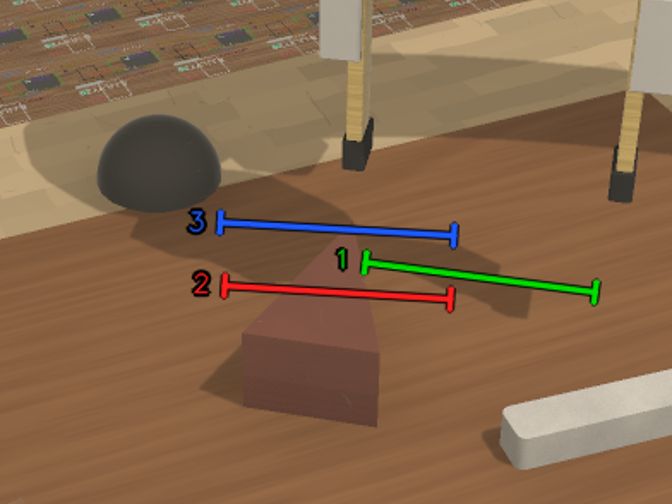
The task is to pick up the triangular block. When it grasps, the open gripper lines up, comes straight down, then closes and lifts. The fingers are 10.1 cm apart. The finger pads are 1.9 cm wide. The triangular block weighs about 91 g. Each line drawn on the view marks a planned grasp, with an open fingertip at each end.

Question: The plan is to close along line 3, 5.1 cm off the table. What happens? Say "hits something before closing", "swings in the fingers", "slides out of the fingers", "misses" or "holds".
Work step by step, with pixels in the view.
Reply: Open fingertips: [220, 222] and [453, 235]
Way in: clear.
Between the pads: nothing. They close 1.1 cm short of it.
Answer: misses
